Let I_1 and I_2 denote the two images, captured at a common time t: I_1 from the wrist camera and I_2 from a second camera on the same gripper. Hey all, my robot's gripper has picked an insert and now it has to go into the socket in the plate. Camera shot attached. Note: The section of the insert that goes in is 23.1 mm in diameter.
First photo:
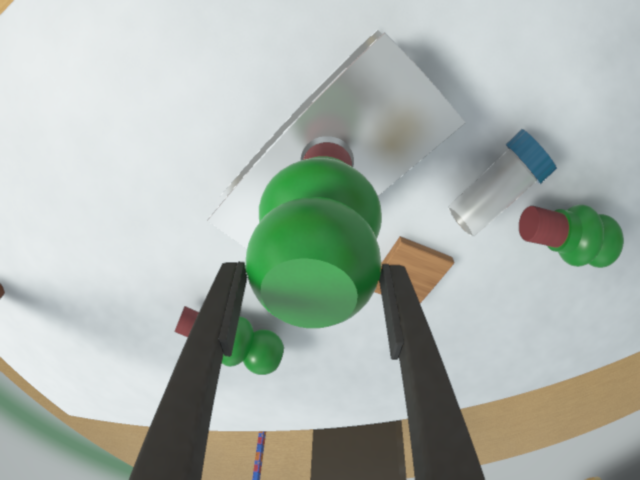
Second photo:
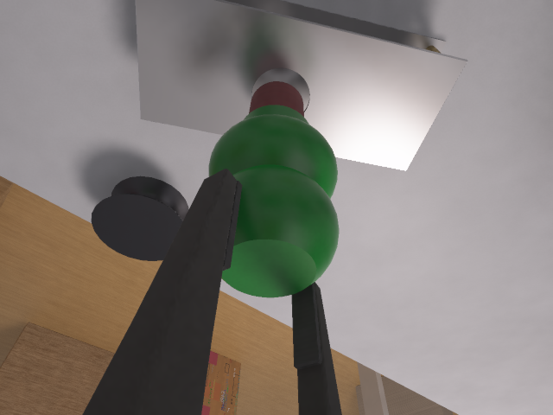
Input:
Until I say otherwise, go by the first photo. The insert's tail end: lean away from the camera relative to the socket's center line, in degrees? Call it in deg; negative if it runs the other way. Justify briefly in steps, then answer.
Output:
If it were straight, the insert would be seen about 25° from end-on
It's seen about 23° from end-on
Its tail end leans 25 - 23 = 2° toward the camera, so its tip points away from the camera
Final answer: -2

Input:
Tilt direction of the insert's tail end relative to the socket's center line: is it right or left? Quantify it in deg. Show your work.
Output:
Tip at [327, 164]
50 mm back along its center line: [319, 219]
If it were straight, that would be at [324, 224]
The difference has a component of 5.3 px left
At about 2.89 px/mm, that's 5.3 / 2.89 = 1.8 mm
Its tail end leans asin(1.8 / 50) = 2° that way, so its tip points right
Final answer: 2 degrees left

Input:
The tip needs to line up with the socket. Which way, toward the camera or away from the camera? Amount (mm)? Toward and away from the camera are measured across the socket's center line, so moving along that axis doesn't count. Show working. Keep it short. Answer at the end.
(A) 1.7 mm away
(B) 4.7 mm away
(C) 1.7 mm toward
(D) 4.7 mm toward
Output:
The first photo: tip at [327, 164], socket at [327, 161]
The second photo: tip at [277, 105], socket at [280, 97]
Let g be the gap along the axis, d the offset away from the first photo's camera, and s the offset to the right in the first photo
s ≈ 0.2 mm
In the first photo it looks 1.4 mm out along the axis: 0.41 g + 0.91 d = 1.4
In the second photo it looks 3.5 mm out along the axis: 0.4 g - 0.45 d - 0.8 s = 3.5
Solving: g = 7.2 mm, d = -1.7 mm
Final answer: A
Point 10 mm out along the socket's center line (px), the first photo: [326, 170]
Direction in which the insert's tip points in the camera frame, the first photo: [0.07, -0.57, 0.82]
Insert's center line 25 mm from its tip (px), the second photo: [275, 137]
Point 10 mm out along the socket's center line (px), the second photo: [280, 107]
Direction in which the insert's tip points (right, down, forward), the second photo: [0.03, -0.69, 0.72]
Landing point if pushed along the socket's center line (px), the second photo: [277, 98]
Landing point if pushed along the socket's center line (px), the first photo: [327, 158]

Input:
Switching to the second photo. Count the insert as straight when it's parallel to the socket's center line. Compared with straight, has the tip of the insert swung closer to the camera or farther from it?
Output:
closer

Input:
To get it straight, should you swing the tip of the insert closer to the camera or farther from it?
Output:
farther

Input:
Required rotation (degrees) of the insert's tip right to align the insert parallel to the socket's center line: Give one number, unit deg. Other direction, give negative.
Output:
-1
